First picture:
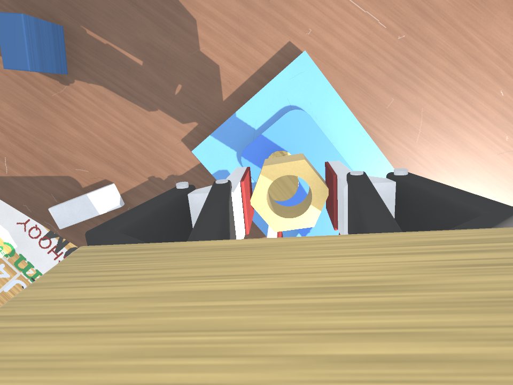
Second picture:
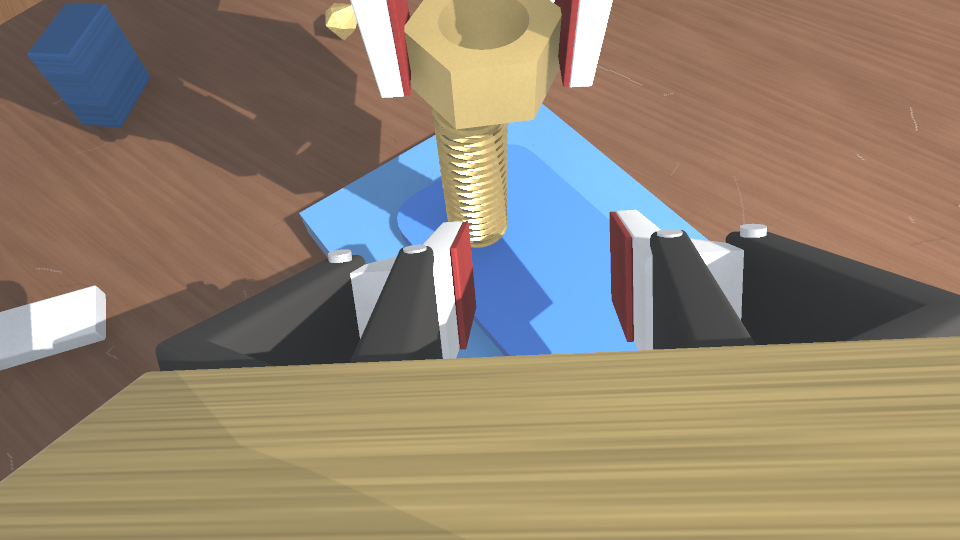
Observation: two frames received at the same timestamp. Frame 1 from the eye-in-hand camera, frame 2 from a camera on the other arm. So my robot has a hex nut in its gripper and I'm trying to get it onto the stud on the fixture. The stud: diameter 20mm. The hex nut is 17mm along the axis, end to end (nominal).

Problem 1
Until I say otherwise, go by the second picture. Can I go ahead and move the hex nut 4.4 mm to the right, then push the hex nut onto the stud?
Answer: No. That move goes the wrong way. Move the hex nut 4.4 mm to the left. Then guide it straight on.
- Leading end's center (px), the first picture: (288, 187)
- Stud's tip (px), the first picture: (280, 184)
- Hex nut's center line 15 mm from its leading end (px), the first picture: (289, 195)
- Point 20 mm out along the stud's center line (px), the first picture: (279, 195)
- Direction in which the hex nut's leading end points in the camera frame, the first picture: [0.08, -0.29, 0.95]
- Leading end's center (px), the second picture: (485, 79)
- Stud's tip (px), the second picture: (469, 105)
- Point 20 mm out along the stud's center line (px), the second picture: (465, 40)
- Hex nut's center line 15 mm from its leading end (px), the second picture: (483, 27)
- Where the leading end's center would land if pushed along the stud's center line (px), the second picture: (486, 103)
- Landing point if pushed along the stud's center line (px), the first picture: (288, 183)
